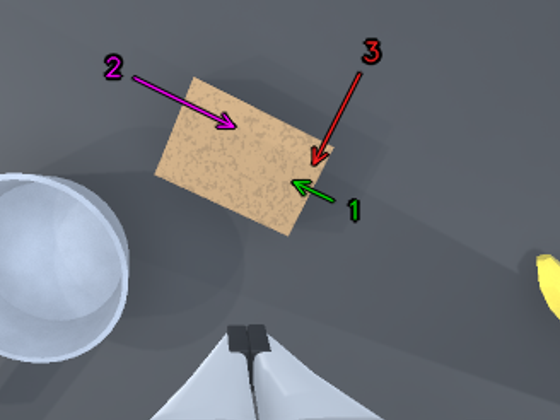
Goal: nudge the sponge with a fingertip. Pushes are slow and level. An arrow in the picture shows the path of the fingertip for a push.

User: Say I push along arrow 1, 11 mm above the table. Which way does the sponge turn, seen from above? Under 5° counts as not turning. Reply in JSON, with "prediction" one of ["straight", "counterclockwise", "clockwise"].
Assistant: {"prediction": "straight"}
